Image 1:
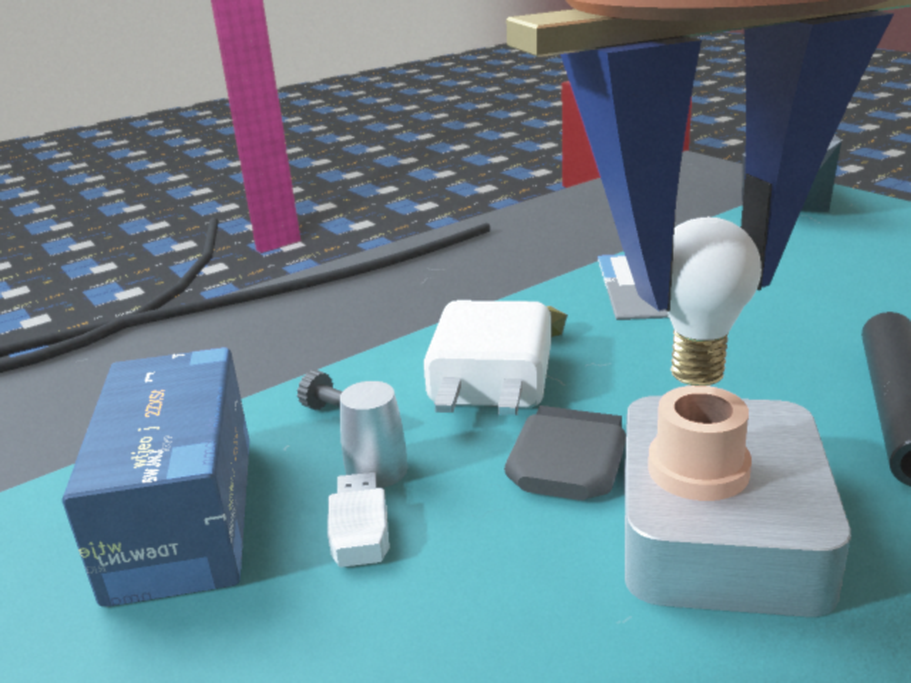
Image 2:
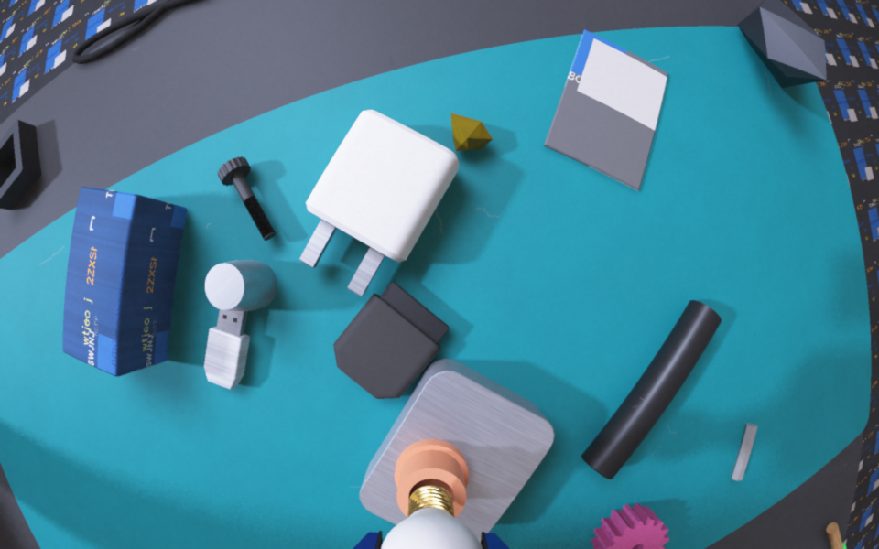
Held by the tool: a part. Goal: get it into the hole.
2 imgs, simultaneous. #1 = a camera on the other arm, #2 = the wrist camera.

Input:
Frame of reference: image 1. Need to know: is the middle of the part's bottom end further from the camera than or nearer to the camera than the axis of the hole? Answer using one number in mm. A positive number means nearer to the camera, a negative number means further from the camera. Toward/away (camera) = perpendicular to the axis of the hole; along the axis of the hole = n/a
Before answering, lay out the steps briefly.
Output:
Image 1: leading end at (697,374), hole at (703,408)
Image 2: leading end at (430,502), hole at (431,497)
Let g be the gap along the axis, d the offset away from image 1's camera, and s the offset to the right in image 1
s ≈ -2.2 mm
In image 1 it looks 8.8 mm out along the axis: 0.85 g + 0.53 d = 8.8
In image 2 it looks 1.5 mm out along the axis: 0.52 g - 0.7 d + 0.5 s = 1.5
Solving: g = 8.7 mm, d = 2.7 mm
=> -2.7
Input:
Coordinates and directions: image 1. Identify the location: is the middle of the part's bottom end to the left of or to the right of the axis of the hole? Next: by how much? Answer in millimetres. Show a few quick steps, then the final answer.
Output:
Leading end at (697,374), hole at (703,408)
Gap along the axis ≈ 8.7 mm
Pushed straight in, it lands at (695,401)
Its miss has a component of 8.4 px to the left
Scale that way ≈ 3.87 px/mm
Offset = 8.4 / 3.87 = 2.2 mm
=> 2.2 mm left
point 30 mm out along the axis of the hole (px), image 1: (711,306)
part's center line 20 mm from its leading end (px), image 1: (703,306)
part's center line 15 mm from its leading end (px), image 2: (431,529)
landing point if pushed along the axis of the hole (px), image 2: (431,489)
